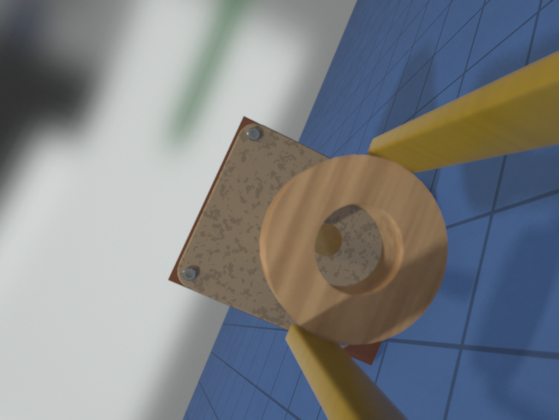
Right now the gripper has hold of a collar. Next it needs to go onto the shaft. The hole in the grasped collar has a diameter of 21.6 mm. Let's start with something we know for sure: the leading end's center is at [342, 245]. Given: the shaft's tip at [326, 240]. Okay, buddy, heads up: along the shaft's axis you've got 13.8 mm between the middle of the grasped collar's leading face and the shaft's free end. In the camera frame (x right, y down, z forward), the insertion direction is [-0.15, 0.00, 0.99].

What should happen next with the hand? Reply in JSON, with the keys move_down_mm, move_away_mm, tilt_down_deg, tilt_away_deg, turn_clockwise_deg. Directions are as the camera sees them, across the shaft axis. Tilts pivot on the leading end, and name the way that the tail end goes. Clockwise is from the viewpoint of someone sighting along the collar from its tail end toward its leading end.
{"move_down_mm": -0.2, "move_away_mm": -1.0, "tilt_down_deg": 0, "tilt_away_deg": 0, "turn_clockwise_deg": 0}

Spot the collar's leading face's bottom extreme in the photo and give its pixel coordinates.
[322, 327]

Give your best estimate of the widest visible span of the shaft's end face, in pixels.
33

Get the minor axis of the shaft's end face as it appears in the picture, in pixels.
32

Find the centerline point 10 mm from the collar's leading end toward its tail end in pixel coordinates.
[355, 248]

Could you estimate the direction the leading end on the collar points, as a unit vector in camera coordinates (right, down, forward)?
[-0.15, 0.00, 0.99]

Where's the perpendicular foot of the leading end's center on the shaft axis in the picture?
[339, 243]

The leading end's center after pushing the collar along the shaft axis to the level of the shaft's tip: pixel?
[329, 241]

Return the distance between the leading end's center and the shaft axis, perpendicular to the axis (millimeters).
1.1
